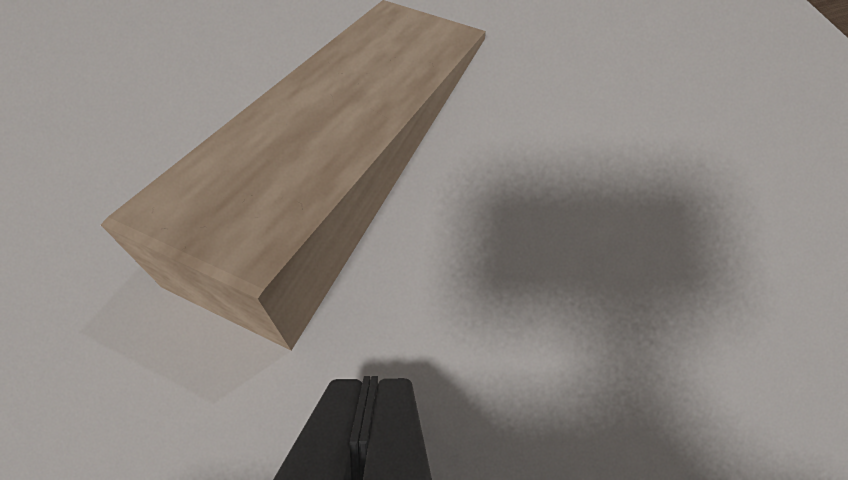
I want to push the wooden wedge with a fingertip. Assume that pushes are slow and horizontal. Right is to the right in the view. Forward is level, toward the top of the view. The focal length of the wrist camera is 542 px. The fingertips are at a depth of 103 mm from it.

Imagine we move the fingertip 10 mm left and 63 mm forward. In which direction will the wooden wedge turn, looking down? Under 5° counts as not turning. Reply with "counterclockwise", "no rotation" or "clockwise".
no rotation
